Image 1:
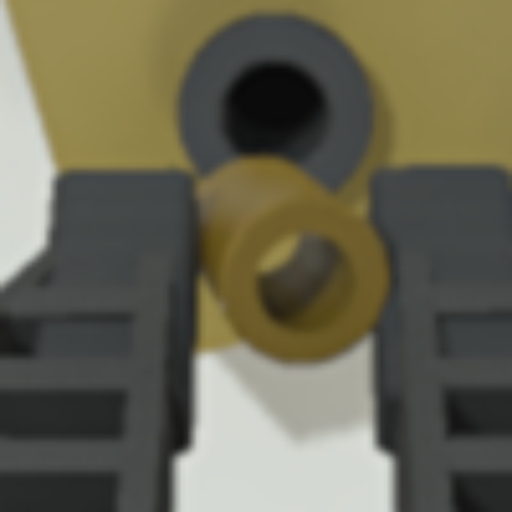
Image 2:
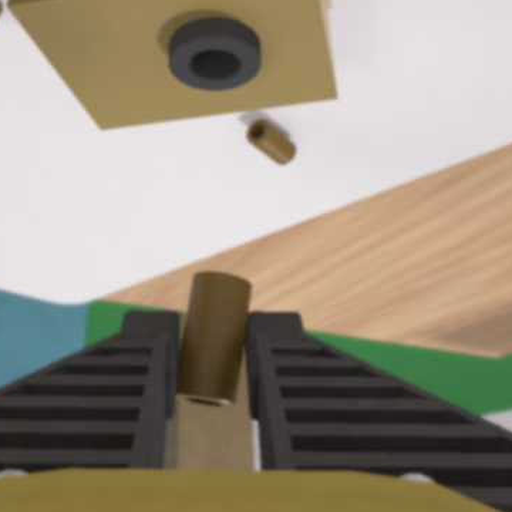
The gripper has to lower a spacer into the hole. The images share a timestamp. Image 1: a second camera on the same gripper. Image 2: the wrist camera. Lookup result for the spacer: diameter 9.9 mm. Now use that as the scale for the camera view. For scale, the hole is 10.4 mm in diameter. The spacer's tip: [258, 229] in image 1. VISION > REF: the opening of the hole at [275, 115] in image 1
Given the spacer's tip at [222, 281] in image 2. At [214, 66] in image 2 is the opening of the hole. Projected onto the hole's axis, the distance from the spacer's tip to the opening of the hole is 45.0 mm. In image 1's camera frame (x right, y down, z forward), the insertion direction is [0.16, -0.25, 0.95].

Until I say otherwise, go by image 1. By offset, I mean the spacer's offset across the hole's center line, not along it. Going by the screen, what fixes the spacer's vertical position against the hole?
Bring it higher

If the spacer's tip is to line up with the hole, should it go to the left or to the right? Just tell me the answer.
Right

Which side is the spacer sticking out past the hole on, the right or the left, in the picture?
left

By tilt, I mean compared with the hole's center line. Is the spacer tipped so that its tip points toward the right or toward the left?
Its tip points toward the left.

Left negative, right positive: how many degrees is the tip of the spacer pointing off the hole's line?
-9°

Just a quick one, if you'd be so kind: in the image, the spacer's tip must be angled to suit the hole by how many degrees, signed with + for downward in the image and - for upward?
-2°

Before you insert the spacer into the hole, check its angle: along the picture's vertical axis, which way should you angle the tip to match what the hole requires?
Up

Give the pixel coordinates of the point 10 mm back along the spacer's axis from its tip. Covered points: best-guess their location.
[281, 256]

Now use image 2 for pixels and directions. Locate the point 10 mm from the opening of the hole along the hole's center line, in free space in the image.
[214, 107]

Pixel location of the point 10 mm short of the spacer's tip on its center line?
[212, 343]

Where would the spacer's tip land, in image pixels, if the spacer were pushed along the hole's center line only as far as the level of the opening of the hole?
[220, 61]

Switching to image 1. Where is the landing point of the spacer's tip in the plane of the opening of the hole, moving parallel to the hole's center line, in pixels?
[263, 132]
